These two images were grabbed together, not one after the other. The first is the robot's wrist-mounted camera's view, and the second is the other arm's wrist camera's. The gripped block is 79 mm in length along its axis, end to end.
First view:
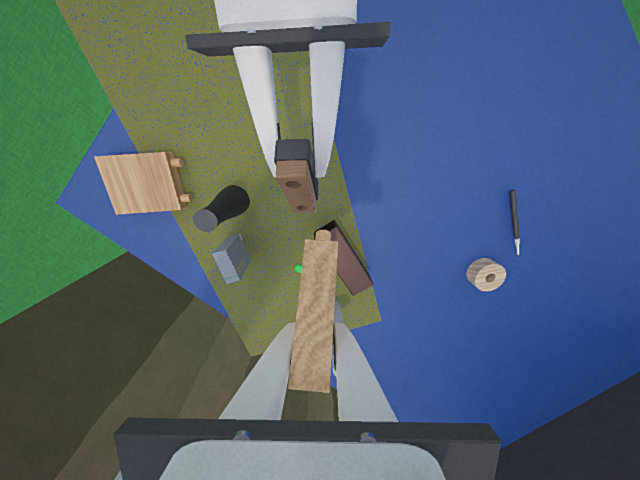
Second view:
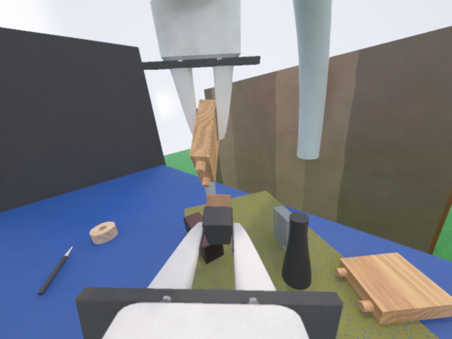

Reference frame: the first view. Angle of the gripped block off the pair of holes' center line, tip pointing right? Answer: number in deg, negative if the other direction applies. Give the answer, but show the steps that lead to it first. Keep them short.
Tip at [324, 244]
50 mm back along its center line: [317, 324]
If it were straight, that would be at [322, 325]
The difference has a component of 5.2 px left
At about 1.69 px/mm, that's 5.2 / 1.69 = 3.1 mm
Its back end leans asin(3.1 / 50) = 4° that way, so its tip points right
Answer: 4

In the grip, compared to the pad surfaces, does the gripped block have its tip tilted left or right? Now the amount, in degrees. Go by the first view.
4 degrees right

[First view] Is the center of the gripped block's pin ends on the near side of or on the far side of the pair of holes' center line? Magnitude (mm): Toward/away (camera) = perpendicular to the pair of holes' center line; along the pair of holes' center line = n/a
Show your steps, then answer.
The first view: tip at [324, 244], pair of holes at [298, 197]
The second view: tip at [203, 179], pair of holes at [219, 208]
Let g be the gap along the axis, d the offset away from the first view's camera, and s the offset to the right in the first view
s ≈ 18.4 mm
In the first view it looks 29.1 mm out along the axis: 0.91 g + 0.41 d - 0.02 s = 29.1
In the second view it looks 27.8 mm out along the axis: 0.92 g - 0.38 d - 0.07 s = 27.8
Solving: g = 32.0 mm, d = 0.9 mm
Answer: 0.9 mm to the far side

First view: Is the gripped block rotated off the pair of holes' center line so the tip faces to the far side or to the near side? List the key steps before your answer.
If it were straight, the gripped block would be seen about 76° from end-on
It's seen about 67° from end-on
Its back end leans 76 - 67 = 9° to the near side, so its tip points to the far side
Answer: far side
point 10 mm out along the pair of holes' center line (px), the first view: [297, 211]
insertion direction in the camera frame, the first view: [0.03, -0.97, 0.24]
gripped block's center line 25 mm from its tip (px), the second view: [205, 158]
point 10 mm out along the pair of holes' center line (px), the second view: [220, 198]
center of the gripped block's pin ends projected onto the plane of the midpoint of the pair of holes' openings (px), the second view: [199, 209]
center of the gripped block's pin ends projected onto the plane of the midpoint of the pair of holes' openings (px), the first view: [325, 199]

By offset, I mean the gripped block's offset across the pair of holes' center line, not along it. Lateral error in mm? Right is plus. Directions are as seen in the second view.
-17.6 mm

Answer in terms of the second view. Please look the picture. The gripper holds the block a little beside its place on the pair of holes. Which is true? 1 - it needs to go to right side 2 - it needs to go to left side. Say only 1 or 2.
1
